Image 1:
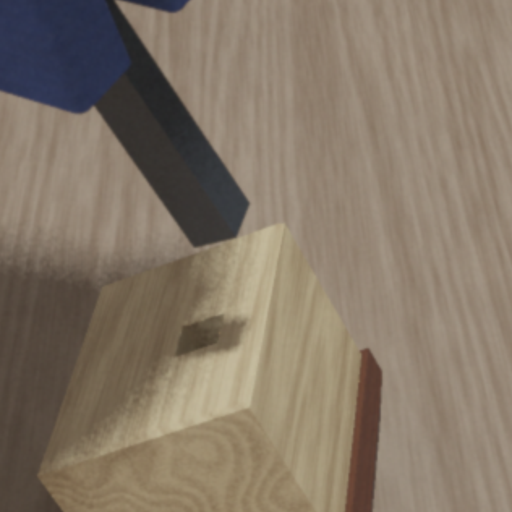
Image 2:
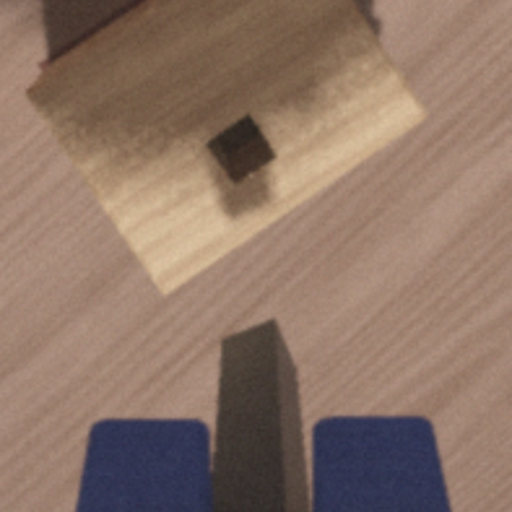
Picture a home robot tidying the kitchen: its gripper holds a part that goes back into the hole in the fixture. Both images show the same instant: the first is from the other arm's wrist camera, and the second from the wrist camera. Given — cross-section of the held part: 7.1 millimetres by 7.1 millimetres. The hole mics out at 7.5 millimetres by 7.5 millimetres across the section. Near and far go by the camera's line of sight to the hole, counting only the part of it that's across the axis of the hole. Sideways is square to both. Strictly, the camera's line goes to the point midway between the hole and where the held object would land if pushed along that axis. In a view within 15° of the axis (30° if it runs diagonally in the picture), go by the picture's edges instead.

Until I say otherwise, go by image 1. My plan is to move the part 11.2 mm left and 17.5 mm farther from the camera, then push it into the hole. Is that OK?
Not yet. Tilt the part's back end 2.9 degrees right and 2.9 degrees farther from the camera, pivoting on its leading end. Roll it 11.3 degrees counterclockwise, as seen from its back end. Then make that move, and slide it straight in.
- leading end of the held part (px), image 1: (223, 227)
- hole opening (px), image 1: (199, 334)
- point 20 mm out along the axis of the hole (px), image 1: (136, 235)
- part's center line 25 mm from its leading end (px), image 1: (130, 91)
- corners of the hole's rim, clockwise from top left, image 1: (182, 326), (224, 312), (217, 342), (174, 357)
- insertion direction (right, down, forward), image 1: [0.43, 0.80, 0.42]
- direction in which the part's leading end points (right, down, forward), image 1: [0.46, 0.75, 0.48]
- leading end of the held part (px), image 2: (259, 353)
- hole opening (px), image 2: (241, 149)
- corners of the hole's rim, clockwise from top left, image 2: (205, 143), (248, 113), (277, 156), (234, 186)
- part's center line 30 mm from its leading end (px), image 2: (261, 478)
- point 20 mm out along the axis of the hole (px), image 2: (251, 182)
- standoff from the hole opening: 22.2 mm
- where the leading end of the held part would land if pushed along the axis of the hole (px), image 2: (247, 293)
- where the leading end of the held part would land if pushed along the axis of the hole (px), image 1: (294, 344)
